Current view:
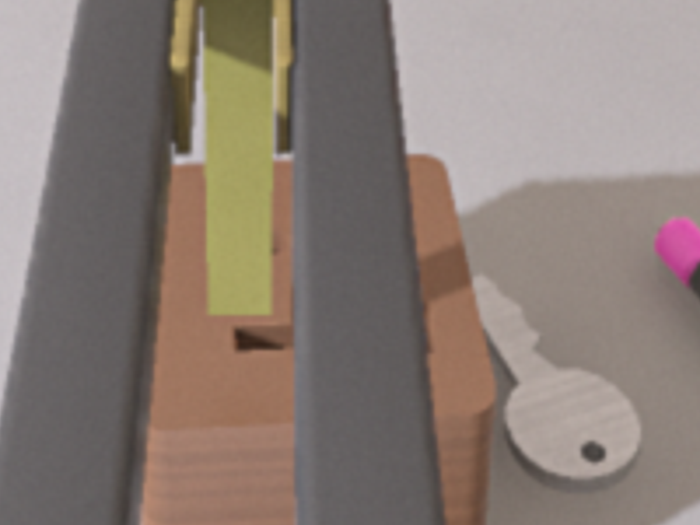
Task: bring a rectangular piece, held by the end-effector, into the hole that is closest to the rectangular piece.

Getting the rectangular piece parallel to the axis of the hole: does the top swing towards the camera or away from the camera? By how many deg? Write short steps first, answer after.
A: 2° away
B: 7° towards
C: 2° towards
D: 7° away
If it were straight, the rectangular piece would be seen about 45° from end-on
It's seen about 38° from end-on
Its top leans 45 - 38 = 7° towards the camera, so its tip points away from the camera
=> D

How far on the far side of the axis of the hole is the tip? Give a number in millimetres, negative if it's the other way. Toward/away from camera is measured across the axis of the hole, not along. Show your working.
Tip at (240, 302), hole at (265, 335)
Gap along the axis ≈ 10.8 mm
Pushed straight in, it lands at (240, 363)
Its miss has a component of 27.1 px towards the camera
Scale that way ≈ 5.85 px/mm
Offset = 27.1 / 5.85 = 4.6 mm
=> -4.6

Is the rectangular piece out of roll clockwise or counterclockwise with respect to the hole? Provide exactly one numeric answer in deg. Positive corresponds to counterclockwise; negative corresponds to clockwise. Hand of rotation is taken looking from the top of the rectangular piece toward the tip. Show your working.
Across its tip, its midline runs from (209, 302) to (270, 302)
Matched to the hole, that would run from (209, 303) to (270, 300)
So it's rolled about 3° clockwise
=> -3

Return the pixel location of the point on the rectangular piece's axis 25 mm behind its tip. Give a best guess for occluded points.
(239, 168)

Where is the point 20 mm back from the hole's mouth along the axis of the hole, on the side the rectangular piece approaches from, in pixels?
(265, 221)

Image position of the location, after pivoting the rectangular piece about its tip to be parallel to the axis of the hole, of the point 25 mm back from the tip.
(237, 149)

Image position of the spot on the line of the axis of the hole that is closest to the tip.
(265, 275)
